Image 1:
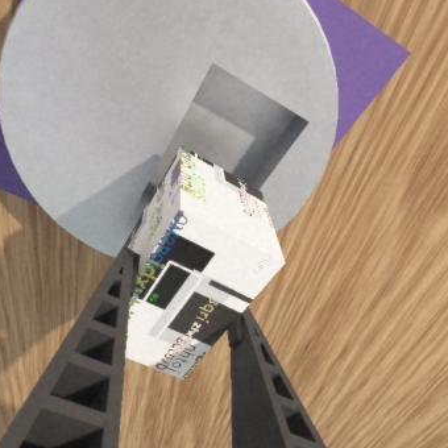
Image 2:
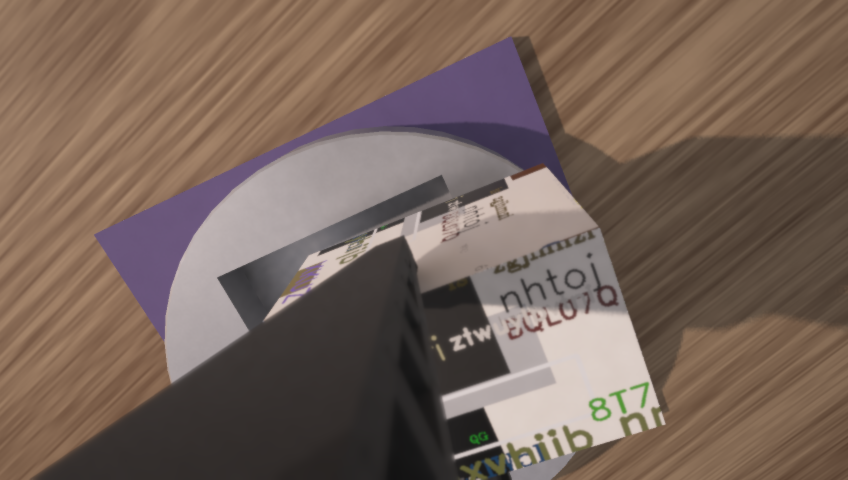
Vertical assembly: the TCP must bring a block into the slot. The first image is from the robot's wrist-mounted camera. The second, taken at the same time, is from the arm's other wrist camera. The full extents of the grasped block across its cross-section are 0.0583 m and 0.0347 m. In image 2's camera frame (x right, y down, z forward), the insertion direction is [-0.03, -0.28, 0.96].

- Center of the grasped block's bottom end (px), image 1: (182, 230)
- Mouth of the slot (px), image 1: (214, 168)
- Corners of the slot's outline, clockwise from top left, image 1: (212, 62), (309, 121), (216, 247), (134, 208)
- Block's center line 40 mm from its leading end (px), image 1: (182, 291)
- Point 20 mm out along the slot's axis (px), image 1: (216, 195)
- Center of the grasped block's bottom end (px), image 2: (449, 275)
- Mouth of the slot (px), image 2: (362, 293)
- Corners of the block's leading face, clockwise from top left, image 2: (308, 255), (542, 162), (590, 296), (369, 373)
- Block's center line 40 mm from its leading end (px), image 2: (450, 366)
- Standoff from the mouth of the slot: 12.0 mm
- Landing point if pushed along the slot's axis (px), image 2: (446, 260)
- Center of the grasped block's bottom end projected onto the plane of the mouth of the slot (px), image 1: (183, 213)
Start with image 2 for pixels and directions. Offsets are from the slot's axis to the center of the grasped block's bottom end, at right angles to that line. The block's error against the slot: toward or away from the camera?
Toward
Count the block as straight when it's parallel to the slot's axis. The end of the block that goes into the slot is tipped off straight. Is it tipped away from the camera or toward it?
toward
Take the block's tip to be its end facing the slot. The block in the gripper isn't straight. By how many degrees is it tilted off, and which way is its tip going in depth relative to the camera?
3°, tip toward the camera
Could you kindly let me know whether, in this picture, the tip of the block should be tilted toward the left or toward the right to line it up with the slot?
The tip should be tilted toward the left.
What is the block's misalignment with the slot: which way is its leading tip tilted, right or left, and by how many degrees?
Right, 4 degrees
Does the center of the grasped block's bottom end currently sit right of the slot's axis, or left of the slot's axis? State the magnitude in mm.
Right, 21.9 mm
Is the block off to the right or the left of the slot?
It's off to the right.
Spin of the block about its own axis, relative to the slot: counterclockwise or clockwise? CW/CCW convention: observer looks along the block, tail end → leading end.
Clockwise
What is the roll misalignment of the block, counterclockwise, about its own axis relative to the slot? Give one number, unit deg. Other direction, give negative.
-2
